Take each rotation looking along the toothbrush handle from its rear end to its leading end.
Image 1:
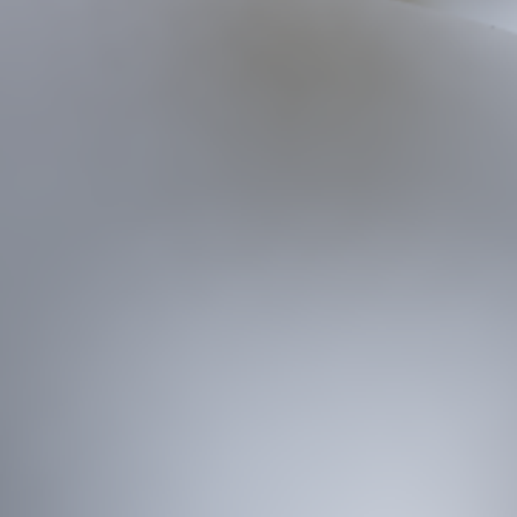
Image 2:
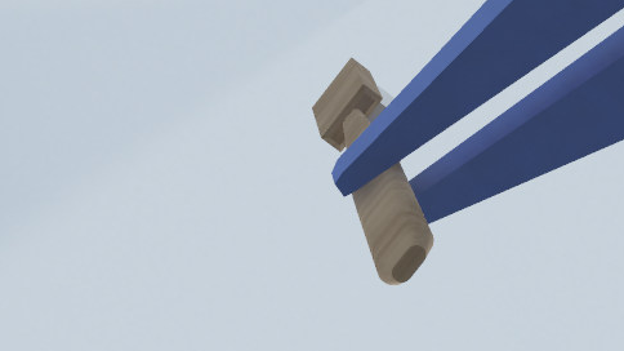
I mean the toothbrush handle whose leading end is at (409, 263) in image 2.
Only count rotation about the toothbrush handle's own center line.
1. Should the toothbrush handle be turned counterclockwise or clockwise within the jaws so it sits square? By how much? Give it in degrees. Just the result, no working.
counterclockwise, 16.9 deg
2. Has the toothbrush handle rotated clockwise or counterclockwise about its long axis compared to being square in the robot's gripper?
clockwise
